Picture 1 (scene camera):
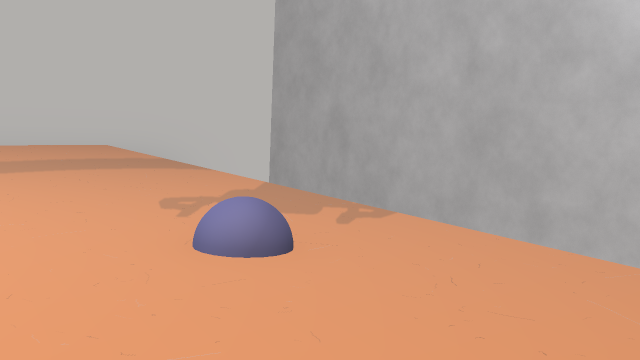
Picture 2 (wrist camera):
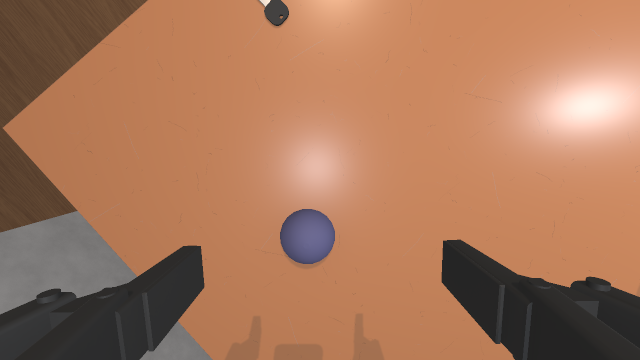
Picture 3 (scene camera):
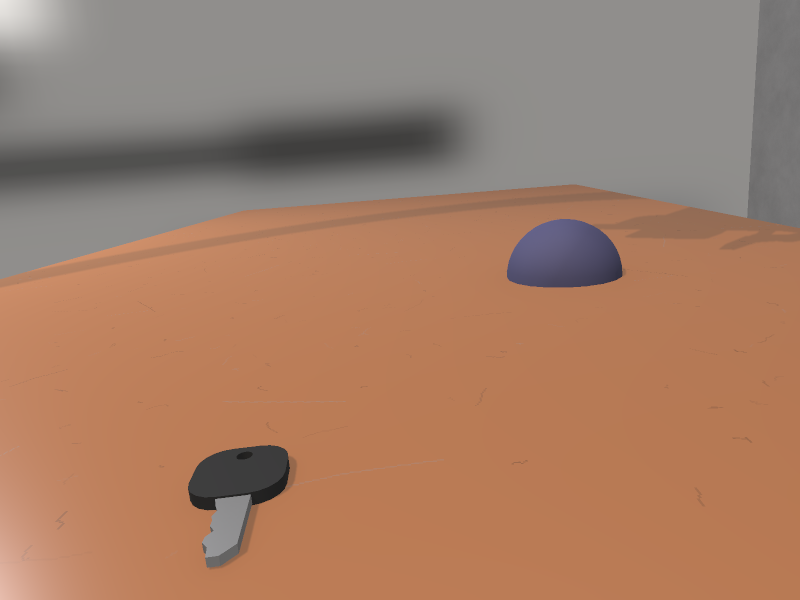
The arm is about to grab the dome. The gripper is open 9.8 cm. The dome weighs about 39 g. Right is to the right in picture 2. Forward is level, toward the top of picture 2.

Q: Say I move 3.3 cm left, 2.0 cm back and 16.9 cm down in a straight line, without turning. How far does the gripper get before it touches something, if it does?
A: All the way
